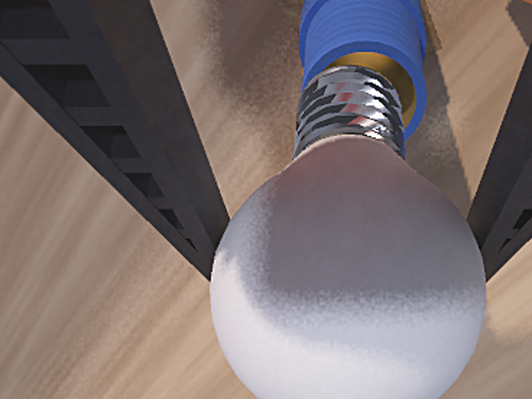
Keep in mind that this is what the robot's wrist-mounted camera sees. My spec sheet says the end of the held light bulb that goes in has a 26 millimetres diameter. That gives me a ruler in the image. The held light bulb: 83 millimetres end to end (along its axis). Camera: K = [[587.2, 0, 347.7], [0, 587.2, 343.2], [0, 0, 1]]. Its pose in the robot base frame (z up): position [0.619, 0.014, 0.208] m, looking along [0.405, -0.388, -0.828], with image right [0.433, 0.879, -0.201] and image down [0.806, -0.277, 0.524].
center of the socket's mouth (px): x=363, y=103
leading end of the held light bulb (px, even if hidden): x=349, y=111
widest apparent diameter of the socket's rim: 105 px
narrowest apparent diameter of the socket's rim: 95 px
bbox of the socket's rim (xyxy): [311, 52, 416, 147]
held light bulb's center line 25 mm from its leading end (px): x=349, y=181
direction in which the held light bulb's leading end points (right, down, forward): [0.01, -0.84, 0.55]
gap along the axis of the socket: 11.8 mm
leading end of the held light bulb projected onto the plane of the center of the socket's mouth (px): x=349, y=84
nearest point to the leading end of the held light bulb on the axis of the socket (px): x=364, y=130
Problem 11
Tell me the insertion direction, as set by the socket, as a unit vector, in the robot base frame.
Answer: [-0.42, 0.00, -0.91]
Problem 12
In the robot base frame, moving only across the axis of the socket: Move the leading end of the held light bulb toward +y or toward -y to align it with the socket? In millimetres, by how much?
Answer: 0.8 mm +y
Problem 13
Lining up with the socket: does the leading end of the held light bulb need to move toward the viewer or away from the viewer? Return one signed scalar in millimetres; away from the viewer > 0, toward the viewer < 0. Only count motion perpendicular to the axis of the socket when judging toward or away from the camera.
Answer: +5.4
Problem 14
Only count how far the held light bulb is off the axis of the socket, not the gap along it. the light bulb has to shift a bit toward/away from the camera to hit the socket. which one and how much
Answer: away, 5.4 mm
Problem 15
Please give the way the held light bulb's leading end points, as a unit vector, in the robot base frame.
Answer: [-0.45, 0.02, -0.89]
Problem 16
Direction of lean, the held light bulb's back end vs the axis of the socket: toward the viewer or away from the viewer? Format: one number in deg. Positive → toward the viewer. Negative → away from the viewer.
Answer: -2
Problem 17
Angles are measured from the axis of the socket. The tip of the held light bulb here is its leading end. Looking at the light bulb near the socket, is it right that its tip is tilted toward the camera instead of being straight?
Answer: Yes
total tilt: 2 deg
